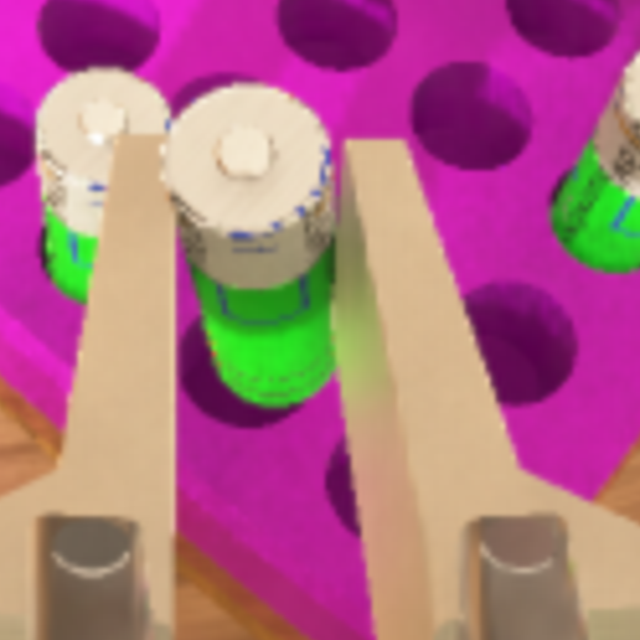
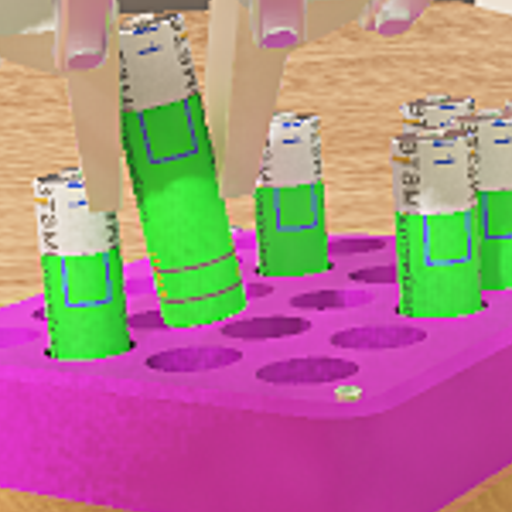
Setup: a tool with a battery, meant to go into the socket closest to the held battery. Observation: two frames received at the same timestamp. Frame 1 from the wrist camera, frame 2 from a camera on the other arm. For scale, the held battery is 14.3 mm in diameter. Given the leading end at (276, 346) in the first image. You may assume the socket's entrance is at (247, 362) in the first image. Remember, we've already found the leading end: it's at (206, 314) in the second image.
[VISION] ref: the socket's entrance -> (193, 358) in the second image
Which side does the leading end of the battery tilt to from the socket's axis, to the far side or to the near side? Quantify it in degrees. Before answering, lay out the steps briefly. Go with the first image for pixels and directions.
Leading end at (276, 346)
50 mm back along its center line: (245, 156)
If it were straight, that would be at (328, 143)
The difference has a component of 28.4 px to the near side
At about 10.46 px/mm, that's 28.4 / 10.46 = 2.7 mm
Its rear end leans asin(2.7 / 50) = 3° that way, so its leading end points to the far side
Answer: Far side, 3°
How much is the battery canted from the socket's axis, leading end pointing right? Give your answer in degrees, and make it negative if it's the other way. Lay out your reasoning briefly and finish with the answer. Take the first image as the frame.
Leading end at (276, 346)
50 mm back along its center line: (245, 156)
If it were straight, that would be at (328, 143)
The difference has a component of 77.9 px left
At about 11.93 px/mm, that's 77.9 / 11.93 = 6.5 mm
Its rear end leans asin(6.5 / 50) = 7° that way, so its leading end points right
Answer: +7
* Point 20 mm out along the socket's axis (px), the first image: (261, 300)
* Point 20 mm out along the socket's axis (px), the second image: (183, 243)
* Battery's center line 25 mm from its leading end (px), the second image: (173, 171)
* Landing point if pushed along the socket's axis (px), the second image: (209, 358)
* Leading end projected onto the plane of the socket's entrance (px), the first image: (271, 368)
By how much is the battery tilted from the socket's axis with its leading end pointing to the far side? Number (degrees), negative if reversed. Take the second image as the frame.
+2
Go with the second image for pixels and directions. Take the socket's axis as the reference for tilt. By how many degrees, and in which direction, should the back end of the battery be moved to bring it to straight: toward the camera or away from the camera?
2°, away from the camera
